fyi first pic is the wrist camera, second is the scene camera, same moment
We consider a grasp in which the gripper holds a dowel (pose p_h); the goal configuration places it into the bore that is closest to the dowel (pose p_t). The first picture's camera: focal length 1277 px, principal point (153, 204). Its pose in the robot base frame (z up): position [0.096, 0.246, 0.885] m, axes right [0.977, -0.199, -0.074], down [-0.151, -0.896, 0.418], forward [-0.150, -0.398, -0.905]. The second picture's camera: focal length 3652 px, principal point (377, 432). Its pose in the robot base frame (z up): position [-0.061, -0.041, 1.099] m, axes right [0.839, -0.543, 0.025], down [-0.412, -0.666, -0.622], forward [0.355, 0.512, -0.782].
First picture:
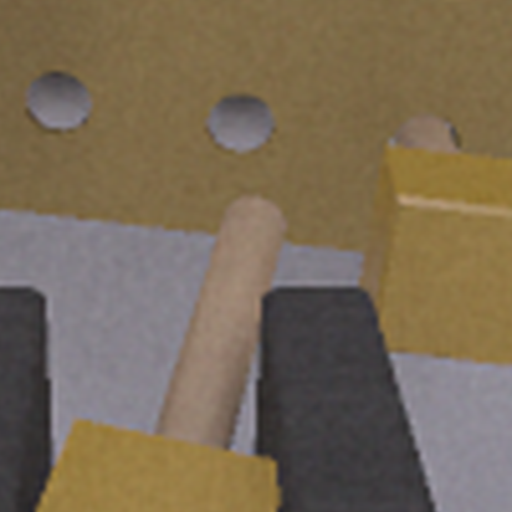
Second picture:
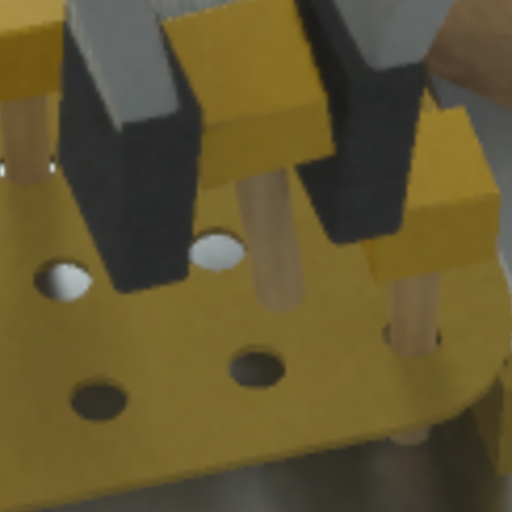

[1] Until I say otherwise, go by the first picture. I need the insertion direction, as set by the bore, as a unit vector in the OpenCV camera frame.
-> [0.07, -0.42, 0.91]
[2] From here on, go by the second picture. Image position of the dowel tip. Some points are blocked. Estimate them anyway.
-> (280, 293)
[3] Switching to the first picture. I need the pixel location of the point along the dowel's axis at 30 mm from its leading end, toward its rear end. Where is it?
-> (194, 433)
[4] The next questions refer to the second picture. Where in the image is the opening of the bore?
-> (257, 366)
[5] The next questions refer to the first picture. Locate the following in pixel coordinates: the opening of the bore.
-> (240, 125)
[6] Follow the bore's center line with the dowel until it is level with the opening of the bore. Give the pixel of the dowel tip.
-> (256, 153)
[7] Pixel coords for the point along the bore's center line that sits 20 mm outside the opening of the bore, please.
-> (238, 203)
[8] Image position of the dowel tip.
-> (255, 218)
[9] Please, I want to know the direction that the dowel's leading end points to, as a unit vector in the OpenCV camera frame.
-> [0.22, -0.54, 0.81]
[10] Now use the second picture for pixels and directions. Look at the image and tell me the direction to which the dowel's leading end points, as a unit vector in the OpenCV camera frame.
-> [0.06, 0.46, 0.89]
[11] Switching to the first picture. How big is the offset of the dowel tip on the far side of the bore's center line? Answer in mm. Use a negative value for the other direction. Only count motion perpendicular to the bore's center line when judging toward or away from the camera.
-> 3.2
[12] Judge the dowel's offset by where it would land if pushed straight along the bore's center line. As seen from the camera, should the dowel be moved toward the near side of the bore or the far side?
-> near
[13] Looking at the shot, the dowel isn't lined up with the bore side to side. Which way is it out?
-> Right
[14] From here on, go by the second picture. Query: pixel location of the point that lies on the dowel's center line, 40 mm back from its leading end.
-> (248, 109)
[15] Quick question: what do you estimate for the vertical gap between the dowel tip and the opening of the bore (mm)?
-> 16.4 mm
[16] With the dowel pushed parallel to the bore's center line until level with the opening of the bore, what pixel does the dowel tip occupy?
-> (279, 381)
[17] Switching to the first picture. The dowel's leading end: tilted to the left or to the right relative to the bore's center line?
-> right
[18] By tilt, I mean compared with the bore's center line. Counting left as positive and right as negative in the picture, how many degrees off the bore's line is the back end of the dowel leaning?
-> 9°
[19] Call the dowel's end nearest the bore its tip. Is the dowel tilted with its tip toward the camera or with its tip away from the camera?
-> It's tilted 8° with its tip toward the camera.
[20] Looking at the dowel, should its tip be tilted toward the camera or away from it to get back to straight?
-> away
